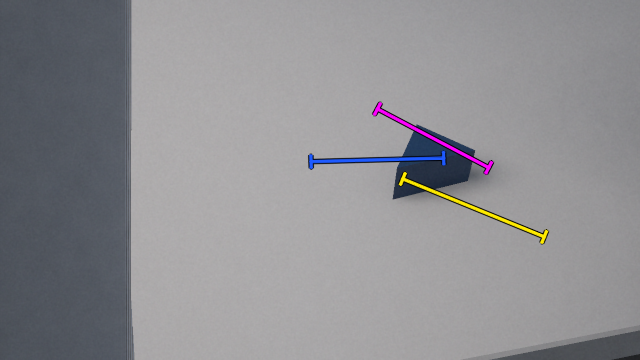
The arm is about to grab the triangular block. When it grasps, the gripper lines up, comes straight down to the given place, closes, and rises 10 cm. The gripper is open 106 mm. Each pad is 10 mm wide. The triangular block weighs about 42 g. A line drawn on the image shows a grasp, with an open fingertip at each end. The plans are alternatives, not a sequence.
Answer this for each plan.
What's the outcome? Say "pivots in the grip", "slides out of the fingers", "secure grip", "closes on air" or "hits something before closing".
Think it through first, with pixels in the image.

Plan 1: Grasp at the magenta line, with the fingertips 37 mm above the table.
Open fingertips: [377, 108] and [488, 167]
Way in: clear.
Between the pads: nothing. They close 8 mm short of it.
Answer: closes on air

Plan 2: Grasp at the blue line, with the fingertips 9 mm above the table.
Open fingertips: [311, 161] and [443, 158]
Way in: a finger hits the triangular block at [450, 142].
Answer: hits something before closing
